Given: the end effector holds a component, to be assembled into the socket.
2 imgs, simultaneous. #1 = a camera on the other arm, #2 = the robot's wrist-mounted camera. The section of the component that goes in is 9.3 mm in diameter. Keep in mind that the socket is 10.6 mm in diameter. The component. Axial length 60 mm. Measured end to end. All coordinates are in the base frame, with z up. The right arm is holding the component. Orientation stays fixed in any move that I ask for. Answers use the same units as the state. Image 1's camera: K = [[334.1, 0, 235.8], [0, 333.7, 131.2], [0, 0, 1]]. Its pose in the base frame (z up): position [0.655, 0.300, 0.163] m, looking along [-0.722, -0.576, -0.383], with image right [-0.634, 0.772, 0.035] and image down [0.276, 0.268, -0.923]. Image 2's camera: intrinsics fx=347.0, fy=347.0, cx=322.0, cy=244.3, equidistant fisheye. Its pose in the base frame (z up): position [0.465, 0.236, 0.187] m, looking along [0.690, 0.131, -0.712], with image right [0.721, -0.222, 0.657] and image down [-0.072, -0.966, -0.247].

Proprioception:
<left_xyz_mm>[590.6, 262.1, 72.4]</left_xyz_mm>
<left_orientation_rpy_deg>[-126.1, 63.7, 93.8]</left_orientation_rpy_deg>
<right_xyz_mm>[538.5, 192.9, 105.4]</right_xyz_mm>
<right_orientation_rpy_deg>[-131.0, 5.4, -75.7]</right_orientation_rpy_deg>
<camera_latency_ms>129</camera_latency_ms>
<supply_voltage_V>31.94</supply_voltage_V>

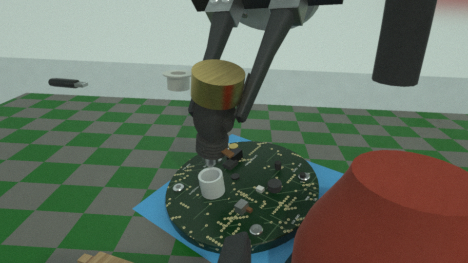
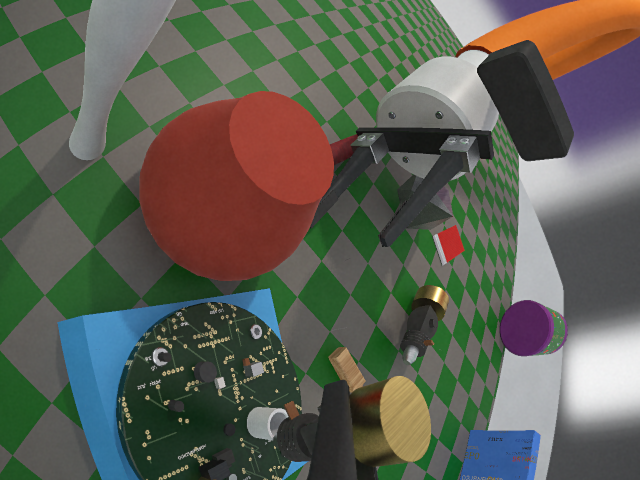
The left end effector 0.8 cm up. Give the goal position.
[590.6, 262.1, 80.4]
